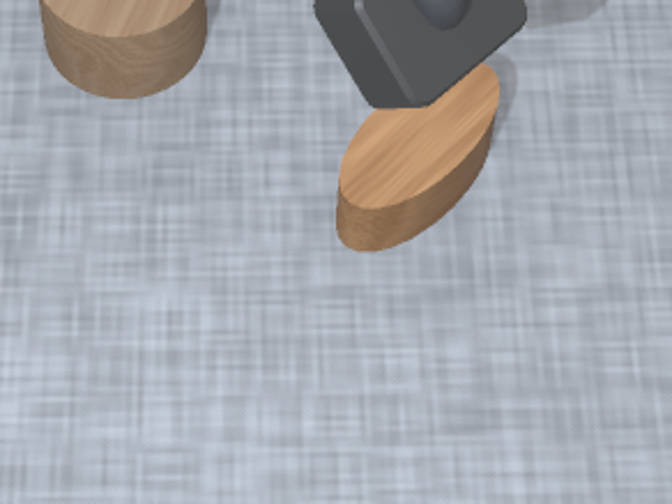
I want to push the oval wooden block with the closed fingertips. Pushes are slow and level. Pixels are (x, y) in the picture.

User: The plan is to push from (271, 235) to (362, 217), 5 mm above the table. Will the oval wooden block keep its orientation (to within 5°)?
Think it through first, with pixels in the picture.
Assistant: In the picture, it goes mostly right.
The center of mass is at (417, 155). Projected to the push's height, it's at (415, 170).
The push's line passes below the center of mass.
Pushing right, below the center of mass, turns it counterclockwise.
Answer: No
